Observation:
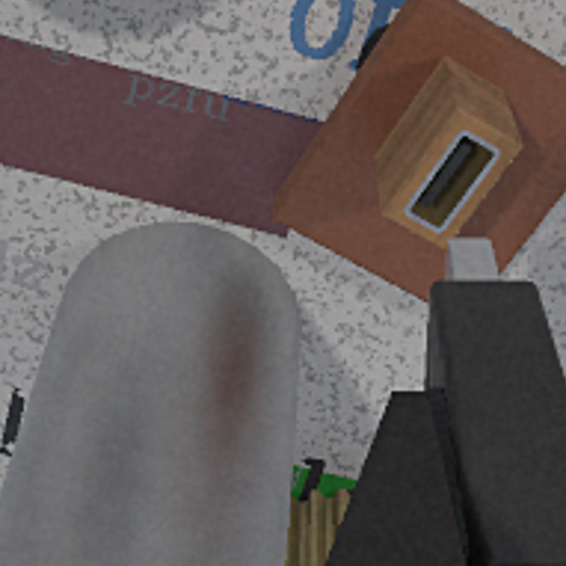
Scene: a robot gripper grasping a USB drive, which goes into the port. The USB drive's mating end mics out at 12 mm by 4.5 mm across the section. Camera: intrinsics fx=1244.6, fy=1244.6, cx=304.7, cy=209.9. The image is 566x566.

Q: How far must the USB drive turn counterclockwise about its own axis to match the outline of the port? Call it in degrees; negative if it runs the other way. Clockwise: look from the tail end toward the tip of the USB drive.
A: -31
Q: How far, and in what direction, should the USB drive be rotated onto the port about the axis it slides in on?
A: 31 degrees clockwise
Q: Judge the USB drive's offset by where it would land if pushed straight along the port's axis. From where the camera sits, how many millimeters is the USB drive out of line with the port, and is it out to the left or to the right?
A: 1 mm, to the left
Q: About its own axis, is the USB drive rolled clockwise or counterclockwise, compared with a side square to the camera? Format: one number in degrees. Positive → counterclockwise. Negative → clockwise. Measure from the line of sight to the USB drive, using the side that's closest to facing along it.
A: -13
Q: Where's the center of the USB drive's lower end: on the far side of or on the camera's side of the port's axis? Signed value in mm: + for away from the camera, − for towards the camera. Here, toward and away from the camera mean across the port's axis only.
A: 0
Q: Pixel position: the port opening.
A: (451, 182)
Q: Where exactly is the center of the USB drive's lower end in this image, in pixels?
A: (465, 288)
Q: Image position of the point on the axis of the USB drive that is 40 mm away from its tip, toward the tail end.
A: (518, 548)
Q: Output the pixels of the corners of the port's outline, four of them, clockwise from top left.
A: (463, 134), (495, 153), (439, 228), (408, 211)
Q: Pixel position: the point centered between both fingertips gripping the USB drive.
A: (500, 449)
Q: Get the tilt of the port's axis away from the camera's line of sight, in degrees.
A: 26°
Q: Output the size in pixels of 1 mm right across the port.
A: 8.1
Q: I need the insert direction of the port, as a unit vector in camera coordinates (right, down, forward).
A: [0.01, -0.45, 0.89]
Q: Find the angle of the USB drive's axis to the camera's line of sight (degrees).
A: 31°
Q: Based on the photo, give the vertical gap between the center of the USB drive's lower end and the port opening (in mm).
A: 25 mm
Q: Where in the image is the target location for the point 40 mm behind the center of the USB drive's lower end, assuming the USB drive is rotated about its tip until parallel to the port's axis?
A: (518, 548)
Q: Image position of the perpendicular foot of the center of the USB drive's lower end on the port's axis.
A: (473, 284)
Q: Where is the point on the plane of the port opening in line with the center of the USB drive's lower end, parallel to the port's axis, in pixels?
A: (444, 186)
